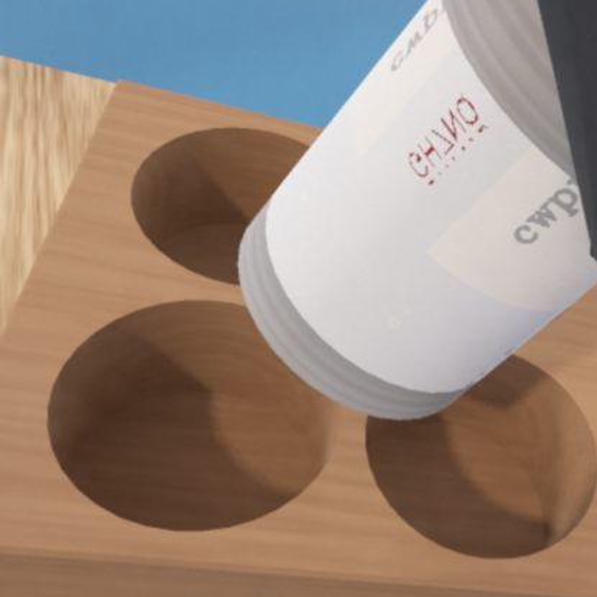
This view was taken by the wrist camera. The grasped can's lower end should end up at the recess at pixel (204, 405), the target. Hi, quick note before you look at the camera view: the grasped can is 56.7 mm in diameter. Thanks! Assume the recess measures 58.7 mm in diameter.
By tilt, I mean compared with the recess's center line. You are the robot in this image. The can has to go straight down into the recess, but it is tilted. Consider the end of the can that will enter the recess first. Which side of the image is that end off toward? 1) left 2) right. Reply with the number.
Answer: 1

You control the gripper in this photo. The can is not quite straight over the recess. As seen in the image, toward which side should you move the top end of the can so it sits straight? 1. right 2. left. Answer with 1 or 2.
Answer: 2

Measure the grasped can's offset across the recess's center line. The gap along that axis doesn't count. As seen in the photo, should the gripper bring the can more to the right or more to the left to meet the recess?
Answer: It should bring it more to the left.

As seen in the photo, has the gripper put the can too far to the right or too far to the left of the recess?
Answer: It has put it too far to the right.

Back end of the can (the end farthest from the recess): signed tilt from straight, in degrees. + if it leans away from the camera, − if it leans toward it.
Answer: 4°

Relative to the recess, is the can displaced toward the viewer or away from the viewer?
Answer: Away from the viewer

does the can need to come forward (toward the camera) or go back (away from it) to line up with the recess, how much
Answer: forward, 13.3 mm
